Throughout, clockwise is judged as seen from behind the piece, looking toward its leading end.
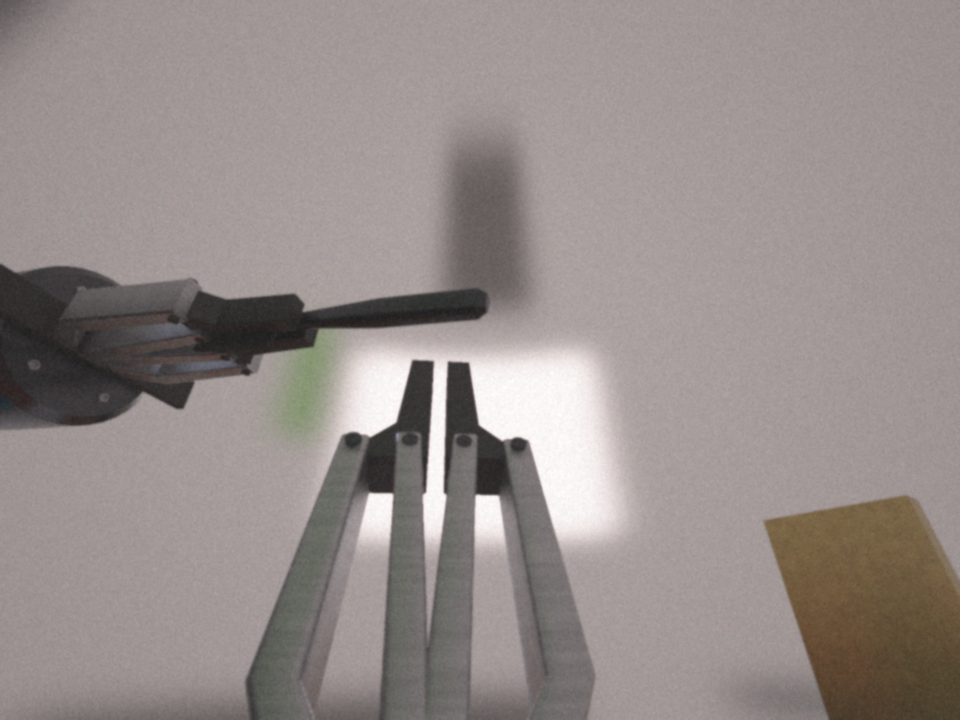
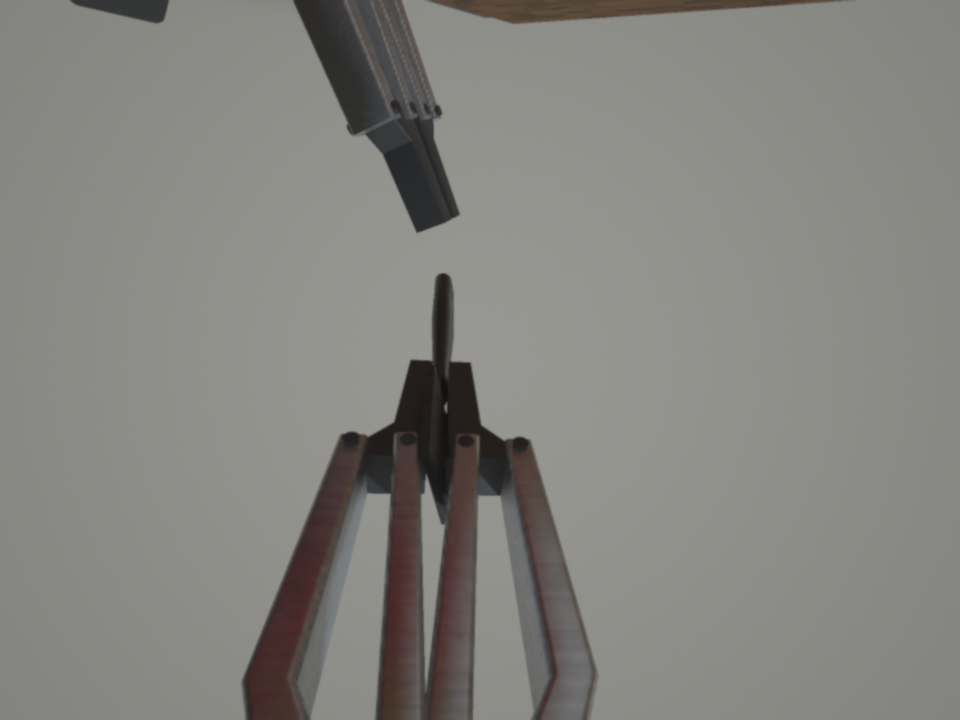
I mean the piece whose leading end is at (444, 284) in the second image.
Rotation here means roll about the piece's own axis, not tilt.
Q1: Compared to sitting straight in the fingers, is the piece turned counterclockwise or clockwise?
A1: Counterclockwise
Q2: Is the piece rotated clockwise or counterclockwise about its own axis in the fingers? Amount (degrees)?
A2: Counterclockwise, 13°
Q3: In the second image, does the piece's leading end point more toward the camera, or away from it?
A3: Away
